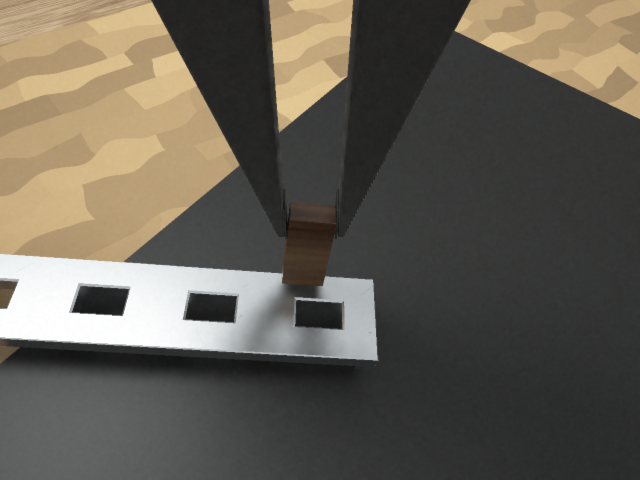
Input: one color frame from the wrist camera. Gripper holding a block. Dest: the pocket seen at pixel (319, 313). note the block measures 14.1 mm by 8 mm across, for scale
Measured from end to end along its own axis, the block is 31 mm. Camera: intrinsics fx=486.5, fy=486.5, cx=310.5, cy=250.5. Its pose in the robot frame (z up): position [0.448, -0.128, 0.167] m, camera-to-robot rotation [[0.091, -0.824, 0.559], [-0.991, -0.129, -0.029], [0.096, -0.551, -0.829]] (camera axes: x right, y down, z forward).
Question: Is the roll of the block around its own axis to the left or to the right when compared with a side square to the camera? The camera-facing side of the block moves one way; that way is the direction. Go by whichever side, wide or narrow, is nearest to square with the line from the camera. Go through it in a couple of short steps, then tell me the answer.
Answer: Across its bottom, its midline runs from [282, 274] to [322, 277]
Square to the camera, that would run from [282, 272] to [322, 279]
So it's rolled about 7° to the right
Answer: Right

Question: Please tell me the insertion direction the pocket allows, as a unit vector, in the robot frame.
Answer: [0.00, 0.00, -1.00]

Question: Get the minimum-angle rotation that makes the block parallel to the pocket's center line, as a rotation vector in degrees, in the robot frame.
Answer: [0, -8, 0]

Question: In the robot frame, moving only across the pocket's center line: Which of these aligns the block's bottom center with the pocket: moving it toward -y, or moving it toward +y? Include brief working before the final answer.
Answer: Move to the right ≈ 8.2 mm, along [-0.08, -1.00, 0.00]
Move away from the viewer ≈ -10.9 mm, along [1.00, -0.08, 0.00]
y: 8.2 × -1.0 + -10.9 × -0.08 = -7.3 mm
Answer: -y

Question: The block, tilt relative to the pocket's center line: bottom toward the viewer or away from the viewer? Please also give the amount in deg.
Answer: Toward, 8°

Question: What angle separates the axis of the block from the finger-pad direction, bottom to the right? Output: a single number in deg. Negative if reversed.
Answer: -7

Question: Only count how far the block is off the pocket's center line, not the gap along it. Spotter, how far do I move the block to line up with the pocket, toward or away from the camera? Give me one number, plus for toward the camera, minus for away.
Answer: +10.9 mm

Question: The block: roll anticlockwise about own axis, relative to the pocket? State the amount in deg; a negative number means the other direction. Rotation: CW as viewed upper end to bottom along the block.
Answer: 1
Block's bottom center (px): [302, 276]
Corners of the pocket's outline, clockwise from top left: [296, 299], [342, 302], [342, 328], [295, 325]
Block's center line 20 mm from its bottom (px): [308, 237]
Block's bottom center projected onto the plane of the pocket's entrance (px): [301, 281]
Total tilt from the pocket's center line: 8°
